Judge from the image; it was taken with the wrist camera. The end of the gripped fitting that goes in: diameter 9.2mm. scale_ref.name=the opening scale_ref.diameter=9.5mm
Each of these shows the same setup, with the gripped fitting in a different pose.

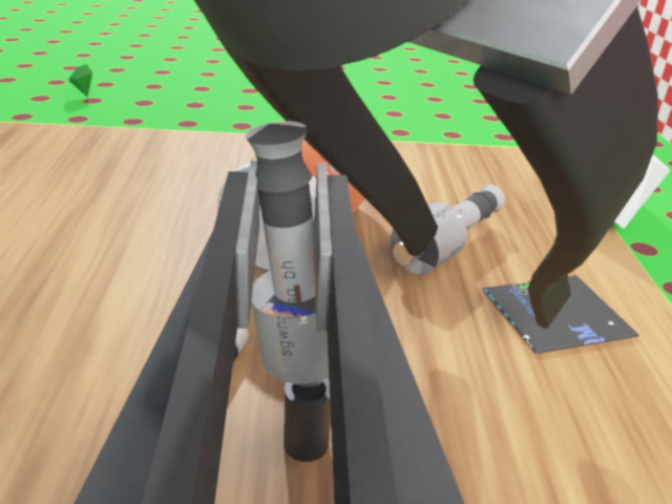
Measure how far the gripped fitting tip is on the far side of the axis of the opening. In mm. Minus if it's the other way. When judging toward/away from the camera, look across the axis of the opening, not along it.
2
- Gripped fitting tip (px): (309,375)
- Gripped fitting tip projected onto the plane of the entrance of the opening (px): (309,384)

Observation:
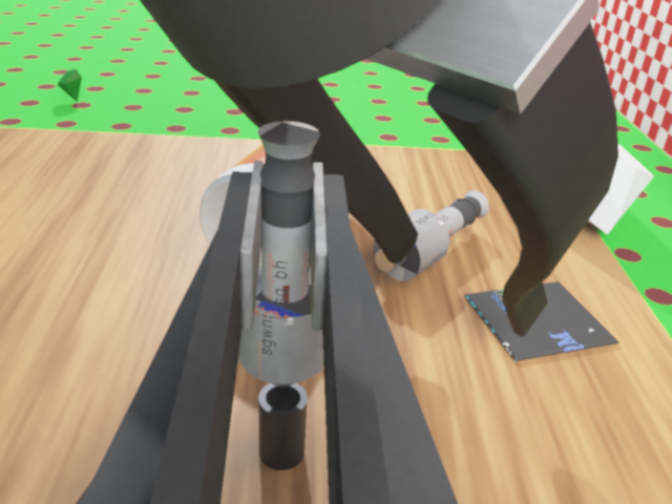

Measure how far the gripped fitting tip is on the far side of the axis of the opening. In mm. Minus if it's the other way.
3
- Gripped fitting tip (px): (282,375)
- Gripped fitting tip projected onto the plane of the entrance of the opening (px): (282,390)

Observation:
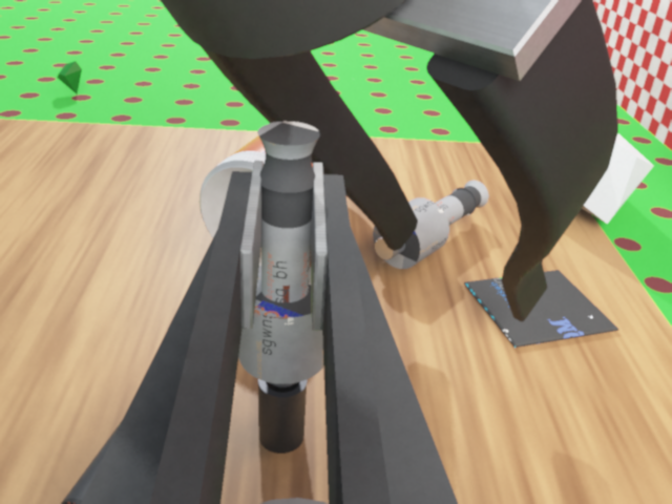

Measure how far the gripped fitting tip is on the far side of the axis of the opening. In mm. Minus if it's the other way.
0
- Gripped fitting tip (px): (282,375)
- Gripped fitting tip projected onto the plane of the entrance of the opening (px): (282,379)

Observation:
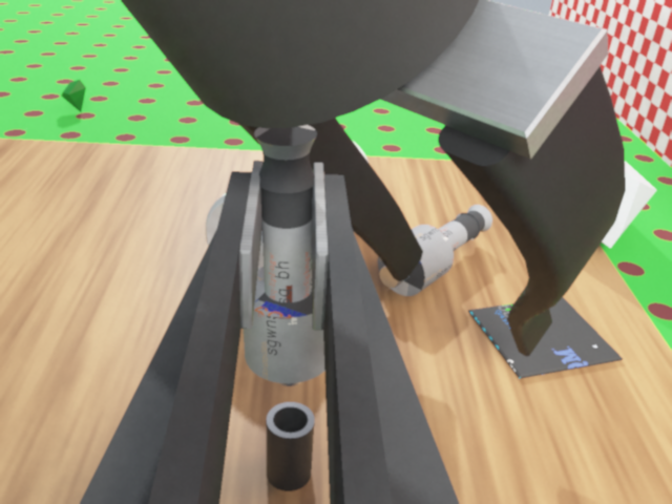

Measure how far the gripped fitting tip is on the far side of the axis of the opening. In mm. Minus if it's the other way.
5
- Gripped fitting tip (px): (289,374)
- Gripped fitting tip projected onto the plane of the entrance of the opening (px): (288,405)

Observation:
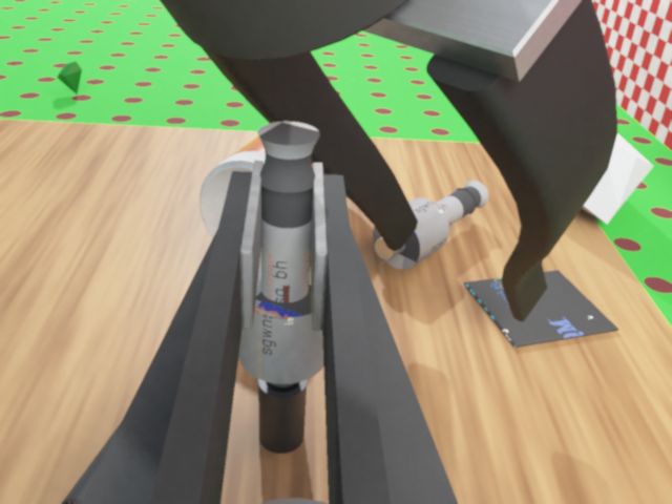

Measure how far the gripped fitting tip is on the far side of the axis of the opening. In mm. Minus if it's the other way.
0
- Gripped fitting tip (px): (282,375)
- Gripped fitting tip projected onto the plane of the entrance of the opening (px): (282,380)

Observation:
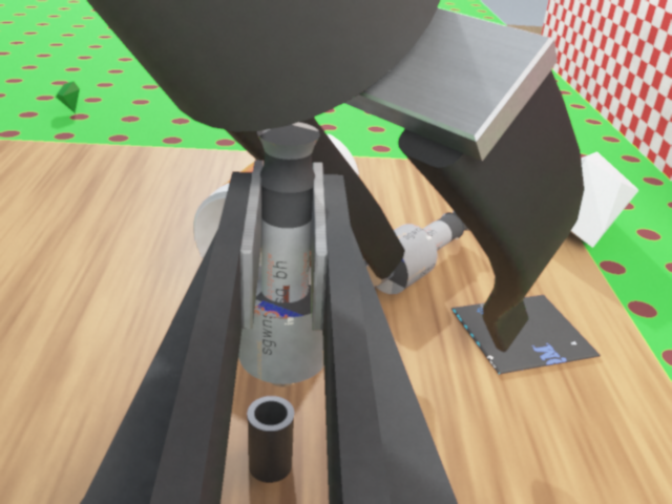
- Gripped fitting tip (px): (282,375)
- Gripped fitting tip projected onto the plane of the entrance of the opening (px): (282,413)

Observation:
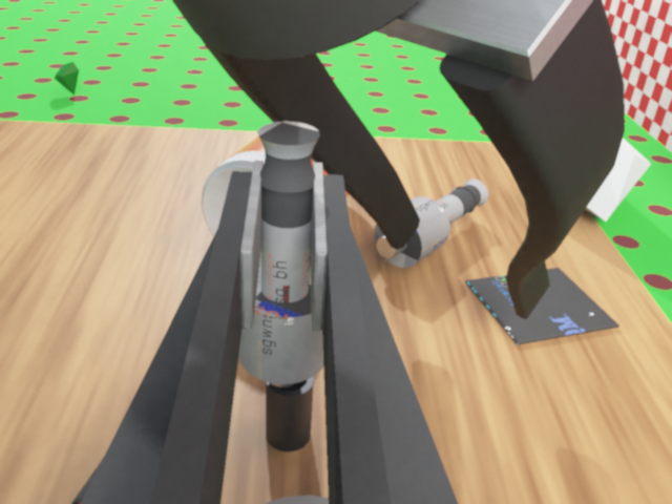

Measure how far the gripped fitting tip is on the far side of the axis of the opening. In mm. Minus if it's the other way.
-1
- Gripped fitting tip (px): (282,375)
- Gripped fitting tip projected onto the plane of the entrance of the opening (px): (282,380)

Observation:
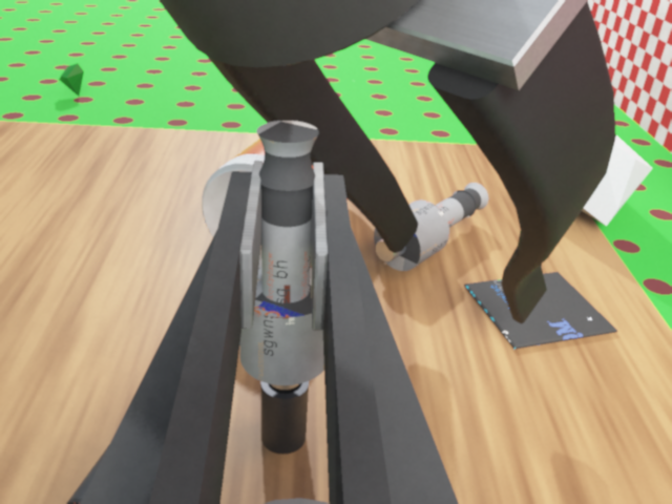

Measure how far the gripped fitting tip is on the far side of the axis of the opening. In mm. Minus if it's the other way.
-2
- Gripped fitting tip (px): (284,378)
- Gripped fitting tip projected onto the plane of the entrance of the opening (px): (284,387)
